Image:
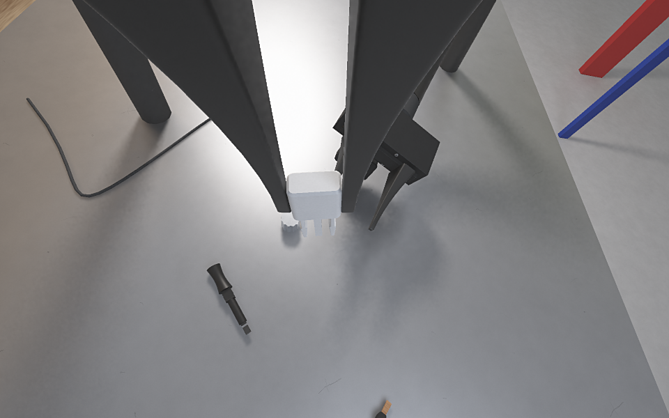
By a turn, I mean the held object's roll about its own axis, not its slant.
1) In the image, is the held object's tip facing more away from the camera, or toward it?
Away

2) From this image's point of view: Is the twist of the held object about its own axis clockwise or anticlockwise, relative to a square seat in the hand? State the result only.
Anticlockwise
